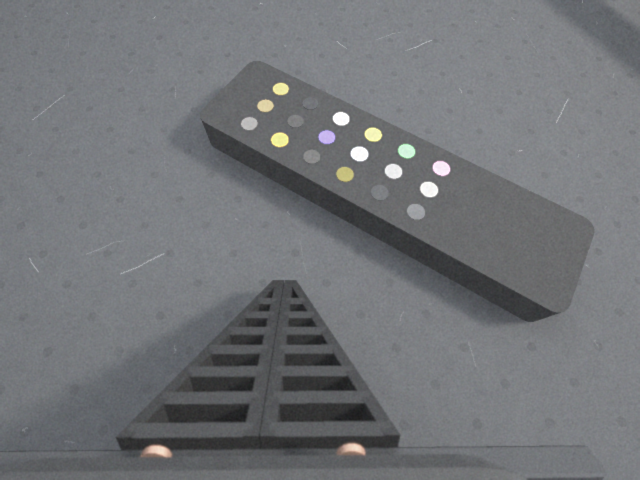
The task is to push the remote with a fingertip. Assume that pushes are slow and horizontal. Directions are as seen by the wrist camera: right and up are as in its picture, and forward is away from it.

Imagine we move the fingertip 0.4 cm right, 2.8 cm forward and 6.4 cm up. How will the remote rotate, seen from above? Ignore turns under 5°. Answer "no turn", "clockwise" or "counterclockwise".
clockwise

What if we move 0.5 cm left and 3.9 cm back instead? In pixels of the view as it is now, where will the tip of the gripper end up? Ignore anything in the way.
[251, 310]
